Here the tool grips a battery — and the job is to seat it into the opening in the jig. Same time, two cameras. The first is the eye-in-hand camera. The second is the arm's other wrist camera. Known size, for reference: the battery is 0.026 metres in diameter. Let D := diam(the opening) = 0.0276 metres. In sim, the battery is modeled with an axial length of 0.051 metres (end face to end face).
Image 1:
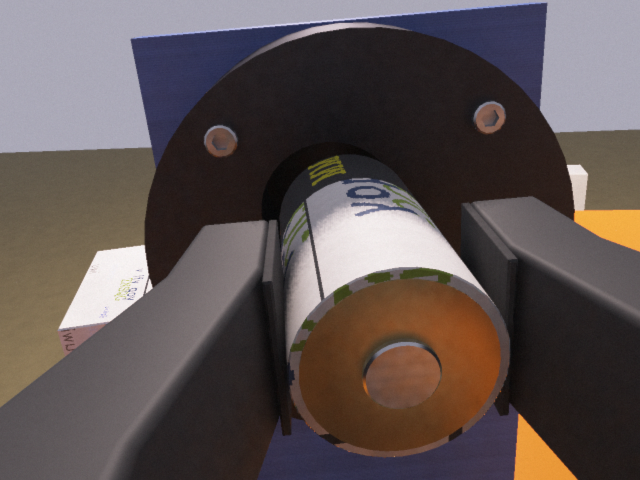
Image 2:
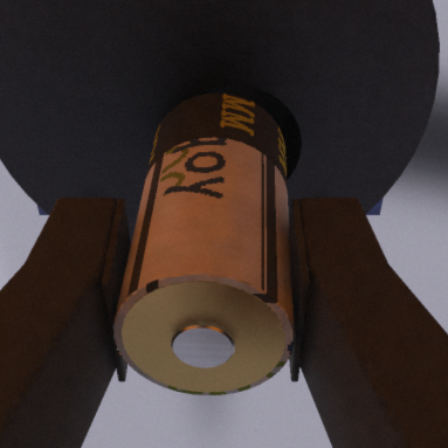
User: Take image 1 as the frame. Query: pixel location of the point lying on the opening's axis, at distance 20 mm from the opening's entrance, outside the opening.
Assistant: [337, 250]
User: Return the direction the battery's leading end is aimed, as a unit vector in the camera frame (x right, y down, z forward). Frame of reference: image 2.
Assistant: [0.04, -0.68, 0.73]
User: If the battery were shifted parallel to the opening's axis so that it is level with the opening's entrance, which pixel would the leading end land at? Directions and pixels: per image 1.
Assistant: [344, 213]
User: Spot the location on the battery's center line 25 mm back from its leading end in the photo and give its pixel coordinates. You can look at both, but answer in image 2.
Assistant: [212, 232]
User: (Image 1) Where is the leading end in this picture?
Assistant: [346, 219]
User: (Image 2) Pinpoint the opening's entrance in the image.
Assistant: [233, 148]
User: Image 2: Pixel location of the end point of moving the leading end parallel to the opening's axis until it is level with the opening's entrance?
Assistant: [219, 143]
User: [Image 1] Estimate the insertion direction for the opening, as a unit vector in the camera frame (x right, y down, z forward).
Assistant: [-0.04, -0.39, 0.92]
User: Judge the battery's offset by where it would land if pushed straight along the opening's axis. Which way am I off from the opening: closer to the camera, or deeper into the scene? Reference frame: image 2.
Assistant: Closer to the camera.
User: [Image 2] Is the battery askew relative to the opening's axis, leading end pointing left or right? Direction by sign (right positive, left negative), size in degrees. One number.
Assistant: 2.3
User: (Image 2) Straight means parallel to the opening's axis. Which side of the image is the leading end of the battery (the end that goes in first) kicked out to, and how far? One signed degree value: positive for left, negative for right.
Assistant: -2.3°
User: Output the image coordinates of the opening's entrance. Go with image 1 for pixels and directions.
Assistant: [330, 210]
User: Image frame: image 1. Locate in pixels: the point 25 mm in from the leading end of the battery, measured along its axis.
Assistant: [366, 275]
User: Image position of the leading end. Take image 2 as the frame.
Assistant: [219, 152]
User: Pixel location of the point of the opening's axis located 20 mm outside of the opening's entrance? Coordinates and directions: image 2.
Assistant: [234, 207]
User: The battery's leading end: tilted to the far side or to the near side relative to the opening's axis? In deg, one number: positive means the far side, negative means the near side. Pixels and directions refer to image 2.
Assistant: -0.1
